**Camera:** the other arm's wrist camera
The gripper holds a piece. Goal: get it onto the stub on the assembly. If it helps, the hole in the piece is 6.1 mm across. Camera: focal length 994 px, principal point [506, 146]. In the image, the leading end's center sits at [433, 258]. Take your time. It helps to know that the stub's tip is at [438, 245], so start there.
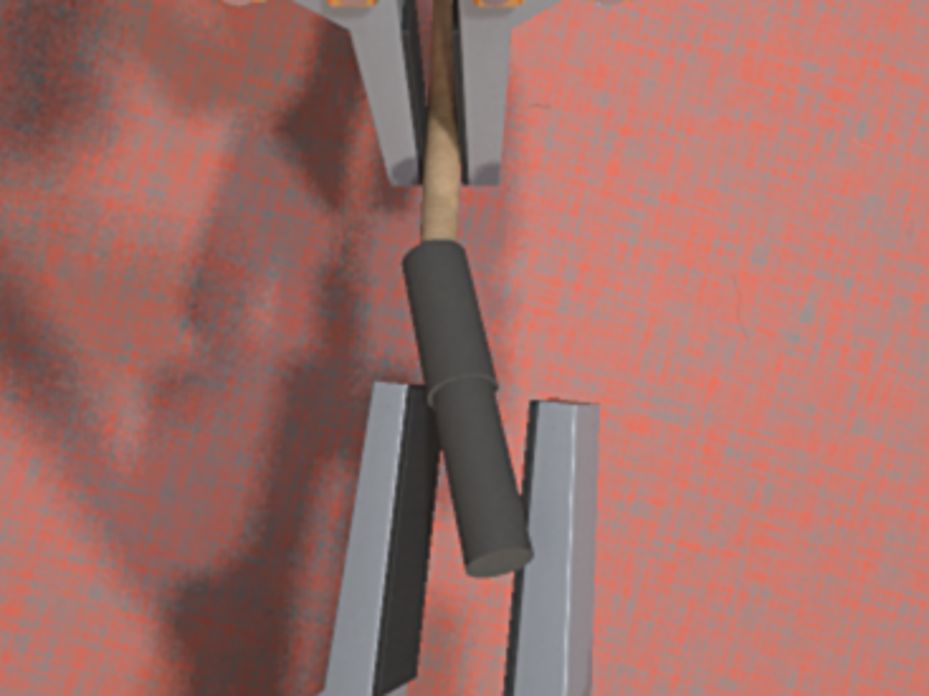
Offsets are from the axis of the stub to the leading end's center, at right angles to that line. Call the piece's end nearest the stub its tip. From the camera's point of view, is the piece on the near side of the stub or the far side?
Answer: The near side.

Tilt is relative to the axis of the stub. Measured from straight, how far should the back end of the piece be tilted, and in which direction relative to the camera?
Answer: 9°, away from the camera

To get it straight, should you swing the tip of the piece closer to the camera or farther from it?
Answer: closer

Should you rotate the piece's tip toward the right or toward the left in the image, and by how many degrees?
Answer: Toward the right, 12°

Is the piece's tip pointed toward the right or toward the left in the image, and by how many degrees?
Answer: Toward the left, 12°
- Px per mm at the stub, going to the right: 6.4
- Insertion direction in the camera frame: [0.00, -0.83, 0.56]
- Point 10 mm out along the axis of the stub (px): [435, 304]
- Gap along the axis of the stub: 3.0 mm
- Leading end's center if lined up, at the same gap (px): [437, 263]
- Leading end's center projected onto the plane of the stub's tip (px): [434, 241]
